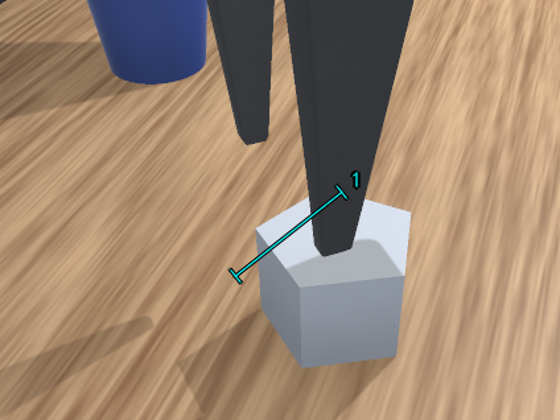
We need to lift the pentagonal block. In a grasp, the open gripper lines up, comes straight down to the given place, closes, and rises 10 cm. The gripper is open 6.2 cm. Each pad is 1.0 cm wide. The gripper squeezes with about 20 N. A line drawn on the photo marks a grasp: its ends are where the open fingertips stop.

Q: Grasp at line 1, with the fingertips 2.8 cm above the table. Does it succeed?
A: Yes.
